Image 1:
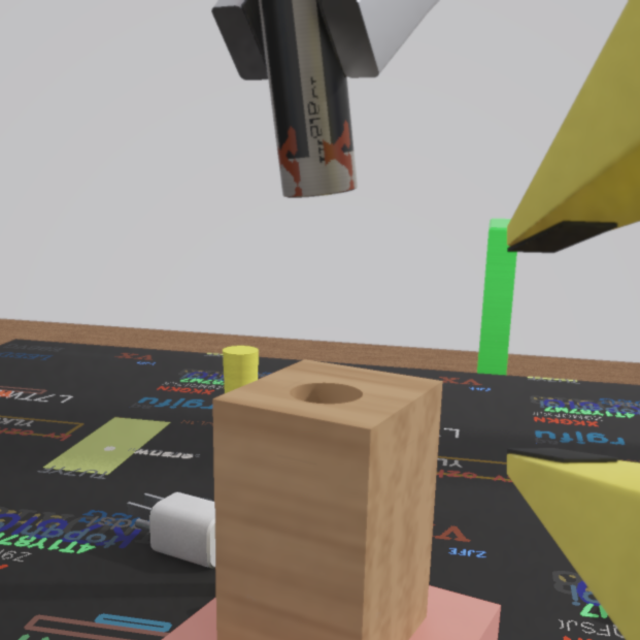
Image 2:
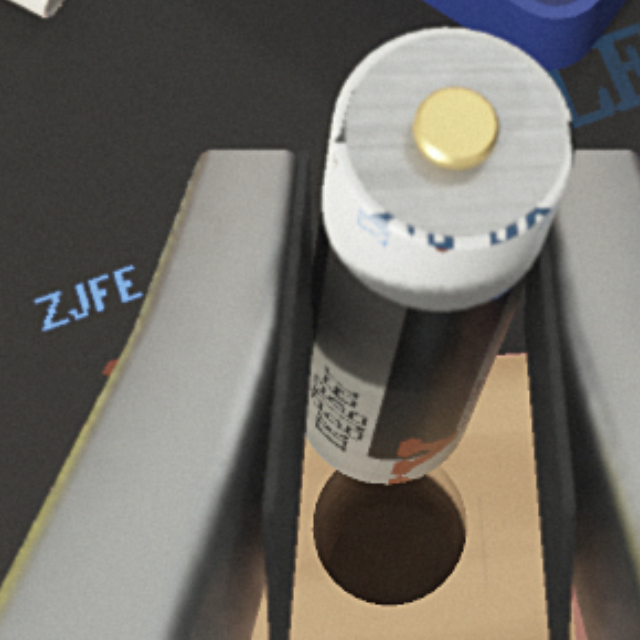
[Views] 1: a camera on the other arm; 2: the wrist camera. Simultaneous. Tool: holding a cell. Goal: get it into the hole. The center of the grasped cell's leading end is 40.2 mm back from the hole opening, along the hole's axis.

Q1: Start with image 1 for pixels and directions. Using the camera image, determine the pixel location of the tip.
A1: [320, 193]
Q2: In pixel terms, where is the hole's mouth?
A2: [326, 392]
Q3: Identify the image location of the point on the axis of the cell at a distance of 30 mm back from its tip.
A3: [301, 20]
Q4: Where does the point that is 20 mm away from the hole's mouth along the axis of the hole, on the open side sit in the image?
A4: [328, 296]
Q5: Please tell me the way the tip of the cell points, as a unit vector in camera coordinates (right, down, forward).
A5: [0.11, 0.94, 0.32]
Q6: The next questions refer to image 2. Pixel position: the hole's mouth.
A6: [389, 525]
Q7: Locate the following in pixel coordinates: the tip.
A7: [383, 397]
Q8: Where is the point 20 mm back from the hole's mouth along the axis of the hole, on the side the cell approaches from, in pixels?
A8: [386, 489]
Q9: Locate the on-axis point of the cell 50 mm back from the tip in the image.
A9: [455, 132]
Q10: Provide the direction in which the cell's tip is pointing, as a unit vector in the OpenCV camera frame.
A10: [-0.10, 0.50, 0.86]
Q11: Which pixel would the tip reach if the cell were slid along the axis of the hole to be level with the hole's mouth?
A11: [390, 485]
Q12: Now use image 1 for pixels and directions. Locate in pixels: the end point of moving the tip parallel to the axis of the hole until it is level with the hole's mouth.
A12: [316, 397]
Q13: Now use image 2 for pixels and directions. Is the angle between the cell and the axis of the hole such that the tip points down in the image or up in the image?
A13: down
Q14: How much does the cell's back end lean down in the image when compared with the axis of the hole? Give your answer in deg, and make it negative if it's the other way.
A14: -5
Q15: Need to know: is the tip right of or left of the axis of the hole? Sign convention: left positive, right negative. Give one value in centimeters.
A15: 0.00
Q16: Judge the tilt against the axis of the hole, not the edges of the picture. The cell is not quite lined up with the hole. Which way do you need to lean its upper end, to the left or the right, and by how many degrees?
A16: To the left, 6°
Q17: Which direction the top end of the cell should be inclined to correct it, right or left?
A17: It should be inclined to the left.
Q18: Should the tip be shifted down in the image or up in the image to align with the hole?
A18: down
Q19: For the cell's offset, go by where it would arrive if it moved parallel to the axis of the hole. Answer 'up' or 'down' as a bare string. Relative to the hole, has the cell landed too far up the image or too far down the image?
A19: up
